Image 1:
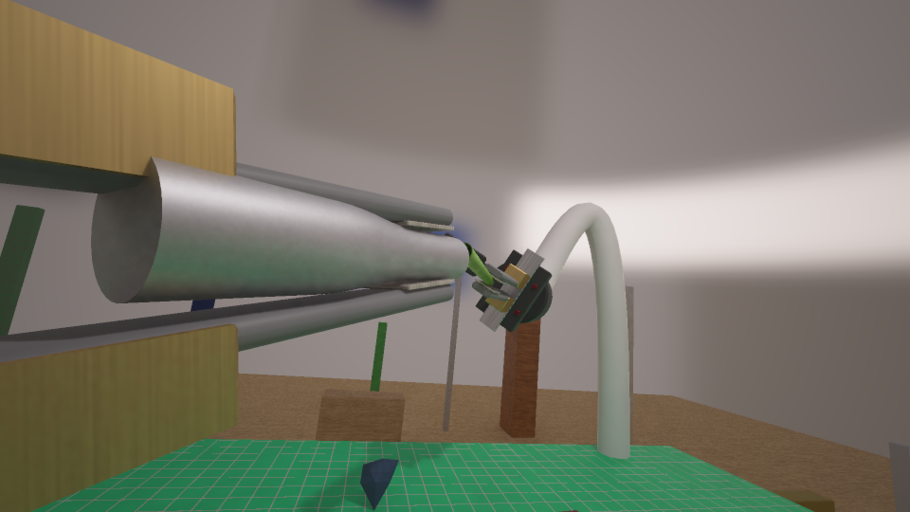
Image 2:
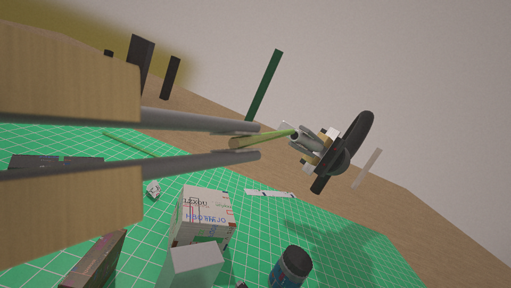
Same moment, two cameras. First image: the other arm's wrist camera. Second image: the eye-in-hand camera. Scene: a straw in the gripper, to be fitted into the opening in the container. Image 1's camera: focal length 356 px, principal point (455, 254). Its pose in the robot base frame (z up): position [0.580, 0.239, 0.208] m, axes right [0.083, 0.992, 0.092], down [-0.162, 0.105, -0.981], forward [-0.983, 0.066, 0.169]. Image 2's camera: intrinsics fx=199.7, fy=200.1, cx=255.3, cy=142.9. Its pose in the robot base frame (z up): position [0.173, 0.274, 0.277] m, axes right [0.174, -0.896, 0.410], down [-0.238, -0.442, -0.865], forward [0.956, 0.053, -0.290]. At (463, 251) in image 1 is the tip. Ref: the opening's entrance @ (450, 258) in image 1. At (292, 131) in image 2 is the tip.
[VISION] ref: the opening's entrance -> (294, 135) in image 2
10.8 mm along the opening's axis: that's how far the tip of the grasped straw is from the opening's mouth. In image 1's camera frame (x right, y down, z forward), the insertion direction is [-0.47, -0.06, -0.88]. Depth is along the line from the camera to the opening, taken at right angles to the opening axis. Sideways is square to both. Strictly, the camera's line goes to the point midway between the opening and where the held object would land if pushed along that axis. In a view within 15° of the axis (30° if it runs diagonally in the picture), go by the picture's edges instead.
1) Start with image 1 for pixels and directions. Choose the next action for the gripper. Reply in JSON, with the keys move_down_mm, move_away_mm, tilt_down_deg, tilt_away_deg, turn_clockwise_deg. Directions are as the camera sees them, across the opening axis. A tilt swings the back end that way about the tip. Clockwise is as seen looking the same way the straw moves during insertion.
{"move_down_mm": 3.7, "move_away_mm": -0.3, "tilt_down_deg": -7, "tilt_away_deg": -18, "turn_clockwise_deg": 0}

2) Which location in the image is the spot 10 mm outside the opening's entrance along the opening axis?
(462, 260)

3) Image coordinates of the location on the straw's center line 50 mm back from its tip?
(476, 265)

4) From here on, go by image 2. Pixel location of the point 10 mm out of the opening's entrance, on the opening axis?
(291, 134)

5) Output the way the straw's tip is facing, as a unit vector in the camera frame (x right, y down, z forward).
[0.37, -0.10, 0.92]

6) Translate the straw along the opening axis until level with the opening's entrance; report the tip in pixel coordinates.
(295, 133)

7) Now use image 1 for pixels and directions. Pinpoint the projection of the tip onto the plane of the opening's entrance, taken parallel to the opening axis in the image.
(451, 249)

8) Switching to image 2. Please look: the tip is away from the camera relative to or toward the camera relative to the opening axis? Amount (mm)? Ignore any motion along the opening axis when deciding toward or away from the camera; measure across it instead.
0 mm

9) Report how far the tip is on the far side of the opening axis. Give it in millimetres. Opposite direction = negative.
0

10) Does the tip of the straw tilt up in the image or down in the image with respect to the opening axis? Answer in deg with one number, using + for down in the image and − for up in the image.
-7

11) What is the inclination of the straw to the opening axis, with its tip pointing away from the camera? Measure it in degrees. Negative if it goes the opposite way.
18
